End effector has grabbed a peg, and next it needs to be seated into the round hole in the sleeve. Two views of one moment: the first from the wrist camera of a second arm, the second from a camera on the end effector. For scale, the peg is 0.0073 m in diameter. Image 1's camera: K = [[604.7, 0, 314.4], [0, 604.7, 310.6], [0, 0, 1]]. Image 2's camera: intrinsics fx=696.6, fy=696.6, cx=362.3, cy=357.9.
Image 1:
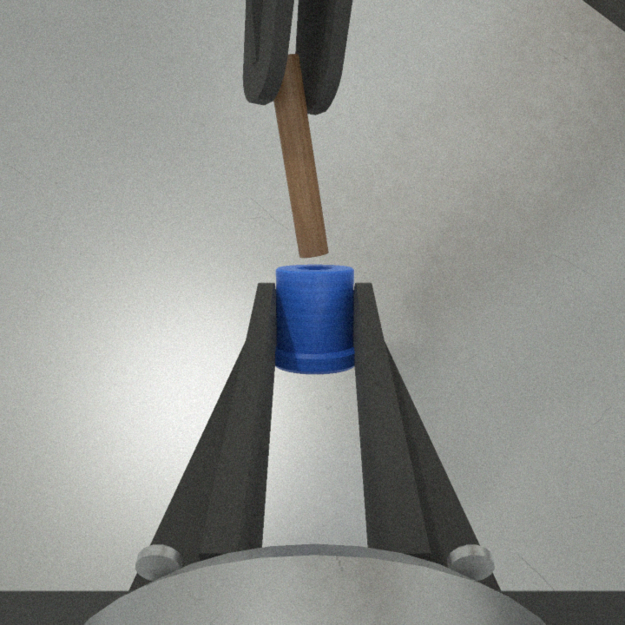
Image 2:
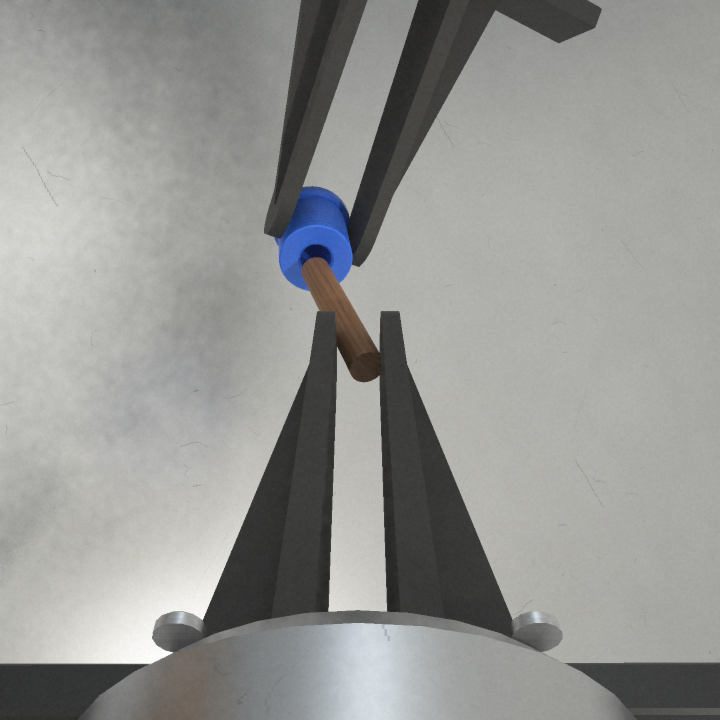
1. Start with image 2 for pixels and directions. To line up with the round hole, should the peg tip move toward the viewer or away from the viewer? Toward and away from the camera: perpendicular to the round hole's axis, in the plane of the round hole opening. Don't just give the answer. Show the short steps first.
Image 2: tip at [315, 270], round hole at [316, 259]
Image 1: tip at [314, 254], round hole at [314, 267]
Let g be the gap along the axis, d the offset away from image 2's camera, and s the offset to the right in image 2
s ≈ -0.5 mm
In image 2 it looks 2.6 mm out along the axis: 0.45 g + 0.89 d = 2.6
In image 1 it looks 3.2 mm out along the axis: 1.0 g + 0.09 d - 0.05 s = 3.2
Solving: g = 3.1 mm, d = 1.4 mm
Final answer: toward
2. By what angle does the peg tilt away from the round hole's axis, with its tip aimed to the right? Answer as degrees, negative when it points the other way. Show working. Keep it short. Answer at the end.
Tip at [315, 270]
30 mm back along its center line: [346, 329]
If it were straight, that would be at [323, 333]
The difference has a component of 24.0 px to the right
At about 4.52 px/mm, that's 24.0 / 4.52 = 5.3 mm
Its back end leans asin(5.3 / 30) = 10° that way, so its tip points to the left
Final answer: -10
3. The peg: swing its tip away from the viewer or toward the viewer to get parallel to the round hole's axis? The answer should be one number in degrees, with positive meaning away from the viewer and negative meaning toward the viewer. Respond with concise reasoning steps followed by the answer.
If it were straight, the peg would be seen about 28° from end-on
It's seen about 29° from end-on
Its back end leans 29 - 28 = 1° away from the viewer, so its tip points toward the viewer
Final answer: 1
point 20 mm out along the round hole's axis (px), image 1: [314, 184]
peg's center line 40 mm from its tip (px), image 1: [286, 83]
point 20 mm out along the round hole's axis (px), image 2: [320, 298]
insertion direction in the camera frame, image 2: [-0.11, -0.57, 0.82]
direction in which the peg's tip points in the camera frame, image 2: [-0.29, -0.54, 0.79]
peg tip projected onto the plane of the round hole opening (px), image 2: [314, 264]
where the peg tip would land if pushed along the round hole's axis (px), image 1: [314, 267]
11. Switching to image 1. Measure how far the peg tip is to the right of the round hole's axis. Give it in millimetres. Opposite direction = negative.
-0.2
